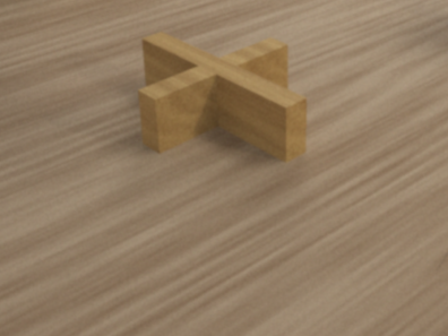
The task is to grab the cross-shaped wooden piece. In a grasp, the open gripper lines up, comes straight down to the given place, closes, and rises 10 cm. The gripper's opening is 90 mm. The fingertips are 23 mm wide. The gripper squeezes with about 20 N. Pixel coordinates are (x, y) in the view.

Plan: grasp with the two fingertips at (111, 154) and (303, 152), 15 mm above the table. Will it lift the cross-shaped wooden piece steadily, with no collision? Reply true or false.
false
